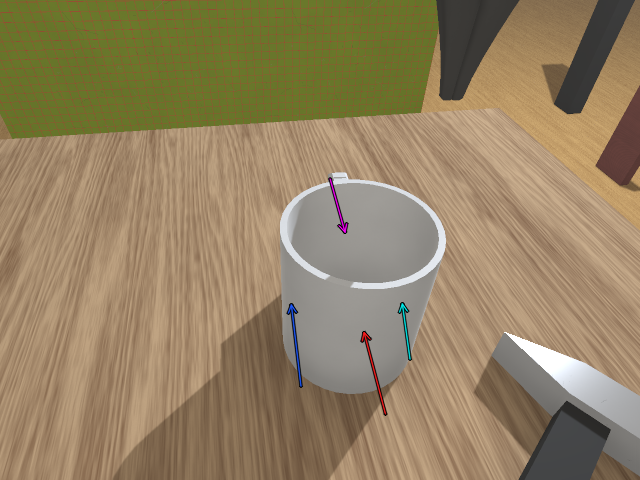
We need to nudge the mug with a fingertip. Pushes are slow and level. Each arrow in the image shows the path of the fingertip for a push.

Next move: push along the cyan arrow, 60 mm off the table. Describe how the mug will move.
It slides, and turns counterclockwise by about 5° (seen from above).
